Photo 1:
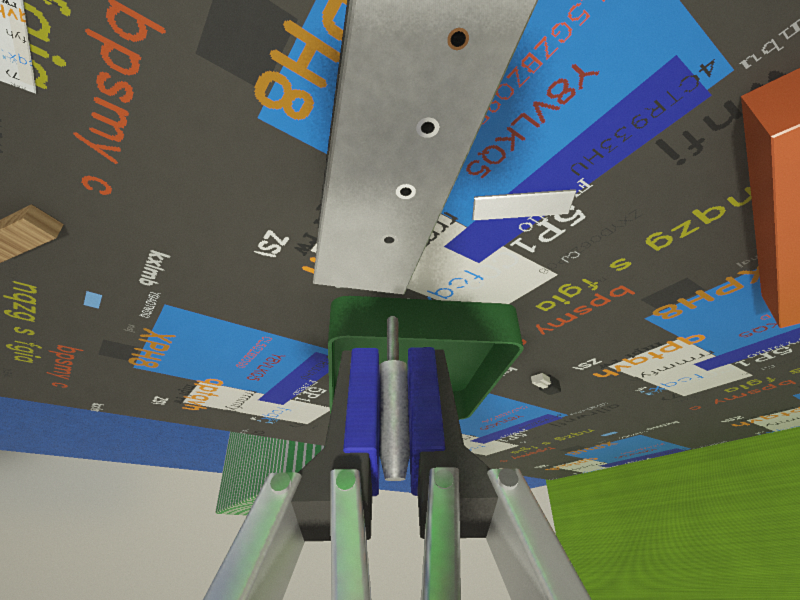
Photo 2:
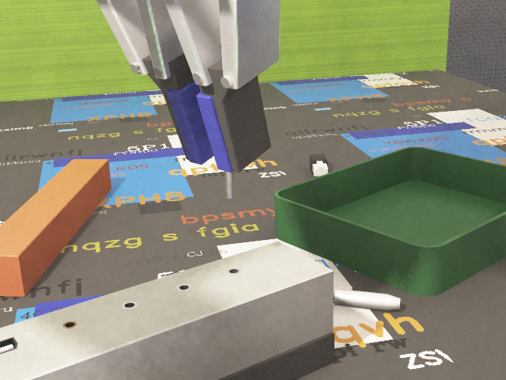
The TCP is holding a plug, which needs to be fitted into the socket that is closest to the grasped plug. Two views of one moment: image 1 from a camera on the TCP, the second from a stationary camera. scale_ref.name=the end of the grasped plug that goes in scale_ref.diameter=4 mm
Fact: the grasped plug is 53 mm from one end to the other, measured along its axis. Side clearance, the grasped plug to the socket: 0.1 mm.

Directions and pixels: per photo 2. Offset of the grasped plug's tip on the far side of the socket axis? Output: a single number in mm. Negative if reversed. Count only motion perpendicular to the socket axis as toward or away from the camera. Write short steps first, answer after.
Photo 2: tip at (229, 197), socket at (233, 271)
Photo 1: tip at (392, 318), socket at (389, 240)
Let g be the gap along the axis, d the offset away from photo 2's camera, and s the offset to the right in photo 2
s ≈ -0.4 mm
In photo 2 it looks 32.5 mm out along the axis: 0.9 g + 0.44 d = 32.5
In photo 1 it looks 0.9 mm across the axis (right is positive): 0.71 d - 0.71 s = 0.9
Solving: g = 35.7 mm, d = 0.9 mm
Answer: 0.9
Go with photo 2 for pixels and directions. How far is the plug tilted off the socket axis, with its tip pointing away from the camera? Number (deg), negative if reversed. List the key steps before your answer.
If it were straight, the plug would be seen about 70° from end-on
It's seen about 71° from end-on
Its rear end leans 71 - 70 = 1° away from the camera, so its tip points towards the camera
Answer: -1
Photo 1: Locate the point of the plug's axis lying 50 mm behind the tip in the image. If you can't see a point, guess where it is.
(394, 467)
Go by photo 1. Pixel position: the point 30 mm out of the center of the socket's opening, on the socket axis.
(389, 304)
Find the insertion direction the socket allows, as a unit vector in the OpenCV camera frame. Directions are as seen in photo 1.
[-0.02, -0.84, 0.54]
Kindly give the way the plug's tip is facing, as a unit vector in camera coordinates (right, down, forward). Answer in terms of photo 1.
[-0.02, -0.85, 0.52]
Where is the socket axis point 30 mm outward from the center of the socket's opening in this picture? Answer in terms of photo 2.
(231, 210)
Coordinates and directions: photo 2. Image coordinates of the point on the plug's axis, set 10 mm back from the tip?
(229, 176)
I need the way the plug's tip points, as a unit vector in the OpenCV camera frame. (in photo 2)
[0.01, 0.95, 0.32]
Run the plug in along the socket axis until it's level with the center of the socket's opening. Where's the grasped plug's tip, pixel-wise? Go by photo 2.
(232, 270)
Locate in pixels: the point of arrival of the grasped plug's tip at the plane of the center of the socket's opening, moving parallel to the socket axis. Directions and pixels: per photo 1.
(391, 240)
